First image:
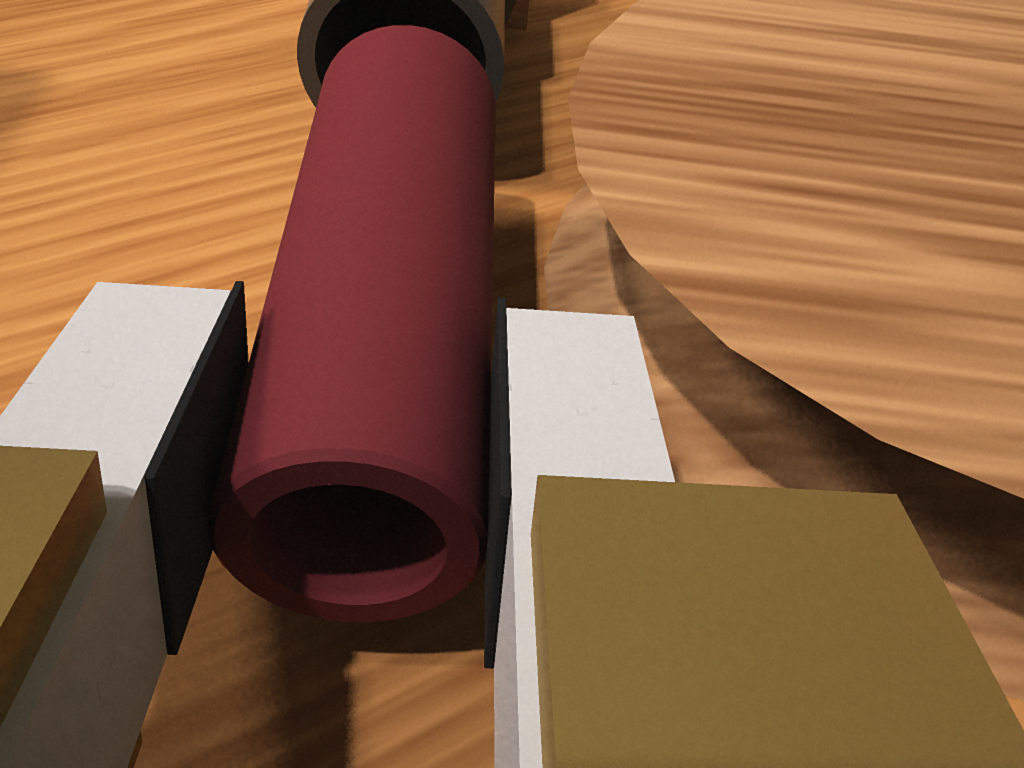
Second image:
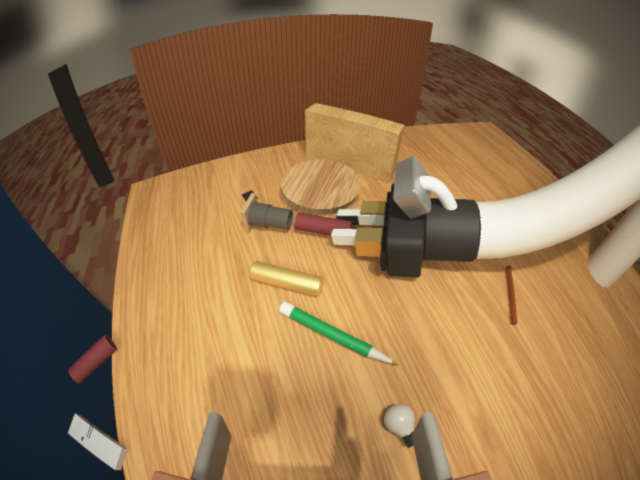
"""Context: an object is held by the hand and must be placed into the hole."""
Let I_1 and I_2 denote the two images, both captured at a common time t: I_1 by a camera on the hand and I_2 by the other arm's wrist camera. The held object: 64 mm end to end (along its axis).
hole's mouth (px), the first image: (401, 65)
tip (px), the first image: (408, 108)
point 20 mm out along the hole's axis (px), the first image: (386, 154)
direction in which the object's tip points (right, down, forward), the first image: [0.00, -0.69, 0.72]
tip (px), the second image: (296, 220)
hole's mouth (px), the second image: (290, 219)
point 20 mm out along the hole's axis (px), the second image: (306, 222)
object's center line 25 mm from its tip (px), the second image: (317, 224)
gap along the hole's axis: 8 mm
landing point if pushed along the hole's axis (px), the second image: (290, 219)
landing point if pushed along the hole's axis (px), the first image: (413, 76)

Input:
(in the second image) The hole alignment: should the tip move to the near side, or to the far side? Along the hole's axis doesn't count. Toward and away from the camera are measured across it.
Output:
near side

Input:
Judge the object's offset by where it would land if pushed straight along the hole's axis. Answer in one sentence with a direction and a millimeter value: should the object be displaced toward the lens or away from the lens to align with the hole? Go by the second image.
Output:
It should be displaced 2 mm toward the lens.

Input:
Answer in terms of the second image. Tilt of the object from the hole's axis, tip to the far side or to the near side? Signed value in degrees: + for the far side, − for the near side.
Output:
0
